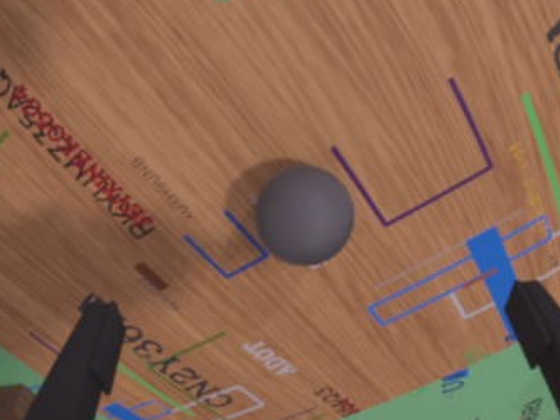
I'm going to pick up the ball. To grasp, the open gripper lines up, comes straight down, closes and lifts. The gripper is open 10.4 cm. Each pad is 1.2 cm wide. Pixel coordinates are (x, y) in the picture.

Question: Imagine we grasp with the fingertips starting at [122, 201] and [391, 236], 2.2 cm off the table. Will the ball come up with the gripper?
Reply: Yes.
